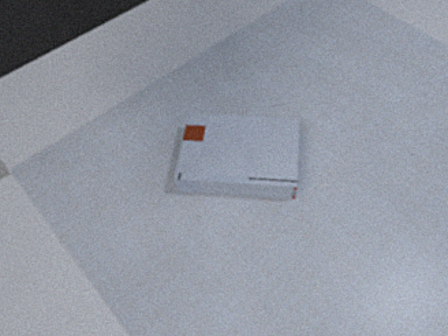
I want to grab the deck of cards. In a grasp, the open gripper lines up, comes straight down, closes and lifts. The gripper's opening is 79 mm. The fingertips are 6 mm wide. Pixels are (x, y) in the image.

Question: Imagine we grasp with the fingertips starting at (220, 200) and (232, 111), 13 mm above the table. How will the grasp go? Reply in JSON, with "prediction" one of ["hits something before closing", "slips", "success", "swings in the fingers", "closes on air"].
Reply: {"prediction": "success"}
